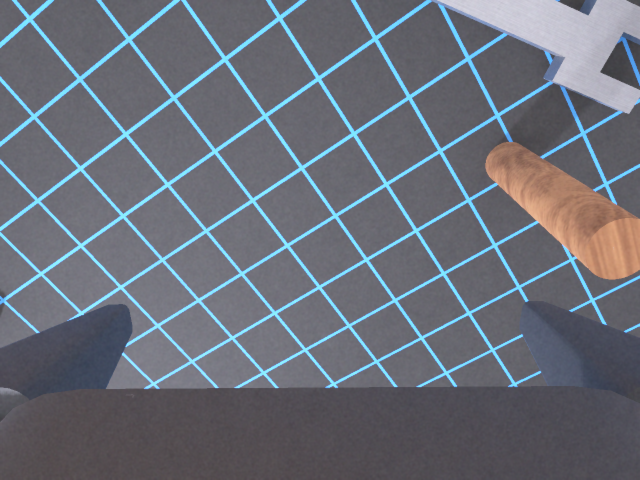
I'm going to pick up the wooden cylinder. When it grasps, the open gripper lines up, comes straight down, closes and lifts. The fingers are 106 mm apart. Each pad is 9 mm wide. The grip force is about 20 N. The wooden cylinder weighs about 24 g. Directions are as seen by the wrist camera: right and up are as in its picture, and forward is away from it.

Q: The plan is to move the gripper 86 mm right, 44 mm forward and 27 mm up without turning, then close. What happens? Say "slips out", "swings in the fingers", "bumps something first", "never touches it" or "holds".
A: holds

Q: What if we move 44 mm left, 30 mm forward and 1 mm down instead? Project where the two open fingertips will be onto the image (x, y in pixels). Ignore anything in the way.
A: [35, 307] and [352, 304]

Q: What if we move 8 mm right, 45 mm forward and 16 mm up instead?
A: [200, 255] and [491, 252]

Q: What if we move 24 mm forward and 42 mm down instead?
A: [160, 435] and [489, 433]

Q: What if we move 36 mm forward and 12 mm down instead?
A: [171, 335] and [477, 333]

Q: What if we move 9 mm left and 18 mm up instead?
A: [98, 251] and [488, 248]
